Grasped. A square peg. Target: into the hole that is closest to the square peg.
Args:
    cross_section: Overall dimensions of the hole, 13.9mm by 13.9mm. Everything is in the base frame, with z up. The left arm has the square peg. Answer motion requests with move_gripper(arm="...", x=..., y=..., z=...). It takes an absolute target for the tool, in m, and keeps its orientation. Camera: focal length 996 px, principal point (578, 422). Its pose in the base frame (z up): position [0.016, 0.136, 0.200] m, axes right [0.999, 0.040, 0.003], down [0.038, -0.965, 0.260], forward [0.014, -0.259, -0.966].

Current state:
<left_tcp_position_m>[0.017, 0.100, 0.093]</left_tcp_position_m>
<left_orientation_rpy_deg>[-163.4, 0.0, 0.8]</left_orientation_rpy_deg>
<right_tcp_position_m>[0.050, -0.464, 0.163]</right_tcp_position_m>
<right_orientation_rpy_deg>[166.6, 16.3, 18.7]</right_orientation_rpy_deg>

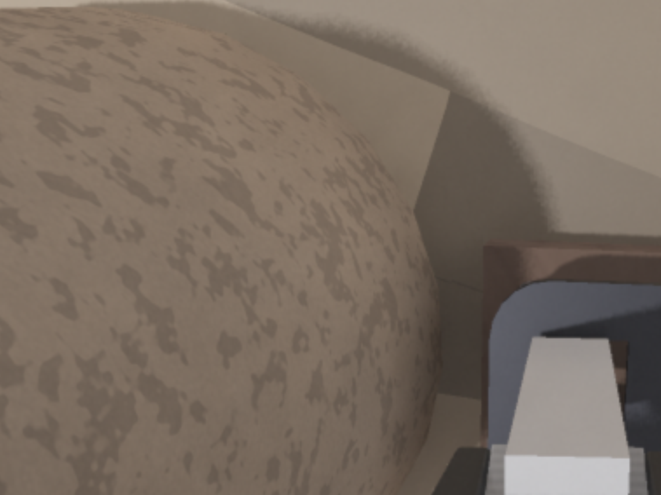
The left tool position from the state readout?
[0.017, 0.100, 0.093]
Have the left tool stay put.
move_gripper(arm="left", x=0.017, y=0.100, z=0.093)
